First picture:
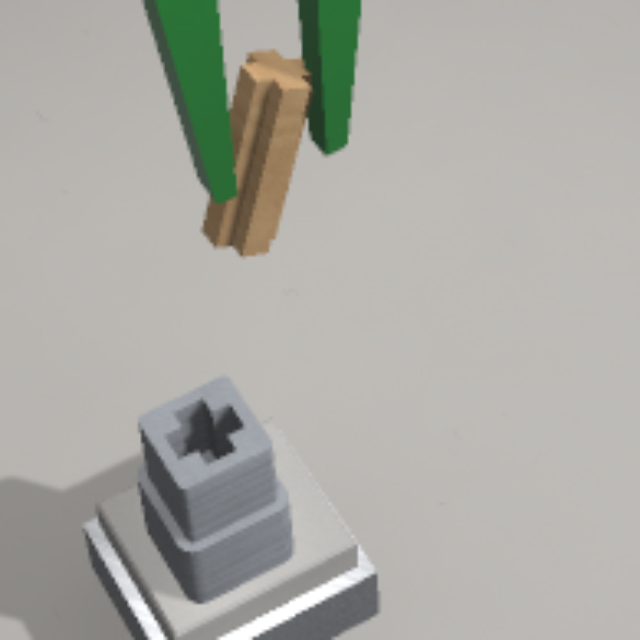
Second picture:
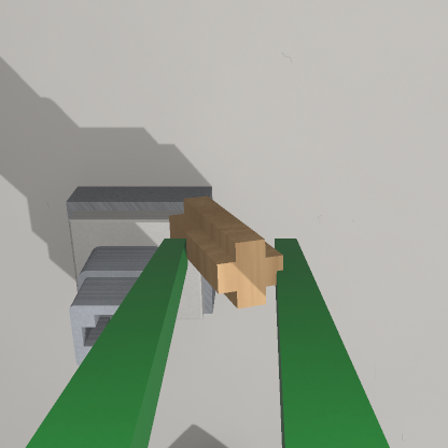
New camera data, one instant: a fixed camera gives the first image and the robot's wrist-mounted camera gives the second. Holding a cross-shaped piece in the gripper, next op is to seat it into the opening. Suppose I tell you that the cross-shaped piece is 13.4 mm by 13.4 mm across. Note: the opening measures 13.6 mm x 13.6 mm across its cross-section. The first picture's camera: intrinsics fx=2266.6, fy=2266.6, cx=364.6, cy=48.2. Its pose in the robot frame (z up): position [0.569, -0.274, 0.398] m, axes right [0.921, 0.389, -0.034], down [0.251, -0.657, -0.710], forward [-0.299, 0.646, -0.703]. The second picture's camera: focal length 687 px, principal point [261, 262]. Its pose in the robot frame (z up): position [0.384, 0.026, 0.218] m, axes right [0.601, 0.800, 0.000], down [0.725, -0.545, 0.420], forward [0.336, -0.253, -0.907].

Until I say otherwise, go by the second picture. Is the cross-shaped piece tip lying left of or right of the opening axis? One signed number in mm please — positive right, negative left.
12.4
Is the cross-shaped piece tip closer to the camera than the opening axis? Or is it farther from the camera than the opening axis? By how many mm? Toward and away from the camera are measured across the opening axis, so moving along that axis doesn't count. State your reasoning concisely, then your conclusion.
The second picture: tip at [196, 224], opening at [108, 336]
The first picture: tip at [238, 235], opening at [204, 431]
Let g be the gap along the axis, d the offset away from the second picture's camera, and s the offset to the right in the second picture
s ≈ 12.4 mm
In the second picture it looks -32.2 mm out along the axis: 0.55 g + 0.84 d - 0.05 s = -32.2
In the first picture it looks 36.2 mm out along the axis: 0.59 g - 0.81 d + 0.01 s = 36.2
Solving: g = 5.0 mm, d = -40.9 mm
=> Closer, 40.9 mm
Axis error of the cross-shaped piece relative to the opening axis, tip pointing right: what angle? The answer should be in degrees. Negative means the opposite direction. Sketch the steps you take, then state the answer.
Tip at [196, 224]
30 mm back along its center line: [237, 261]
If it were straight, that would be at [184, 279]
The difference has a component of 44.9 px right
At about 4.96 px/mm, that's 44.9 / 4.96 = 9.1 mm
Its back end leans asin(9.1 / 30) = 18° that way, so its tip points left
=> -18
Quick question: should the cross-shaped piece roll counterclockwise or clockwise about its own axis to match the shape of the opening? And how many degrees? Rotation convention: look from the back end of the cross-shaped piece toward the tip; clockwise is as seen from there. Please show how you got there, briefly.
Across its tip, its midline runs from [169, 227] to [223, 221]
Matched to the opening, that would run from [169, 227] to [223, 221]
So it's rolled about 0°
=> 0°
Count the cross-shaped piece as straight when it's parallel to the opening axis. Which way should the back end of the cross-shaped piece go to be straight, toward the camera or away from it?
Away from the camera, by 13°.
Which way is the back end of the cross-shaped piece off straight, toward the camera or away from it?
Toward the camera, by 13°.
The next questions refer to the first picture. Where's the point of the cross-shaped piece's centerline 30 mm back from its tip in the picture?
[270, 105]
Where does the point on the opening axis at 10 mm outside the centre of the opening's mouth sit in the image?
[200, 398]
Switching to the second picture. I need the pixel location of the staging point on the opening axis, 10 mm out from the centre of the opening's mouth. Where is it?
[100, 357]
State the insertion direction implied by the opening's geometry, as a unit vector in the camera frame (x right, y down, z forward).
[0.00, -0.42, 0.91]
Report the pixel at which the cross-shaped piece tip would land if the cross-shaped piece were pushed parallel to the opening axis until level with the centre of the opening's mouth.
[198, 217]
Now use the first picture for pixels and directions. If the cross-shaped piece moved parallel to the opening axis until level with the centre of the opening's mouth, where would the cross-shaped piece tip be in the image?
[240, 251]
